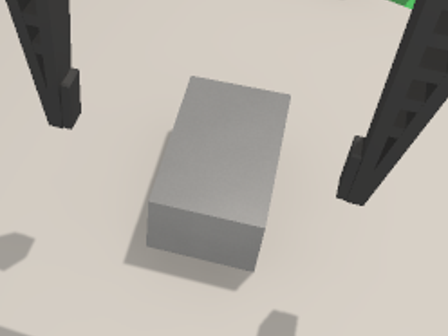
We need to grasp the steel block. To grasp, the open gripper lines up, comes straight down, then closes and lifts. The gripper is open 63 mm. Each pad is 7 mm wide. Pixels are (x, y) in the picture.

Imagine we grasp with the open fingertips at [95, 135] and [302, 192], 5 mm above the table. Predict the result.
It's held firmly, and lifts cleanly.
